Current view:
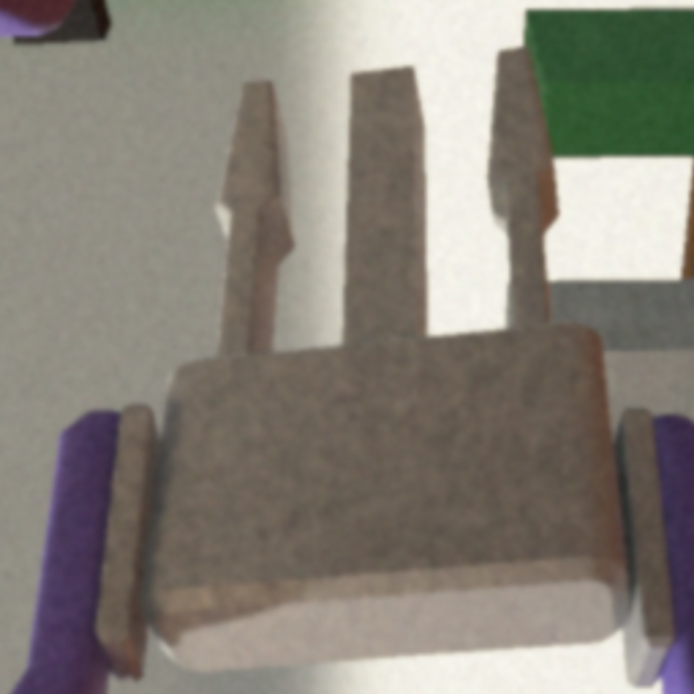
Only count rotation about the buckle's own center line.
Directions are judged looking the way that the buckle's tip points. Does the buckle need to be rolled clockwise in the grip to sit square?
Yes

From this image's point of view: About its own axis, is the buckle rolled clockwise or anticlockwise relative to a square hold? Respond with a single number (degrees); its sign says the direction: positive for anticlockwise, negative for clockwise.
10
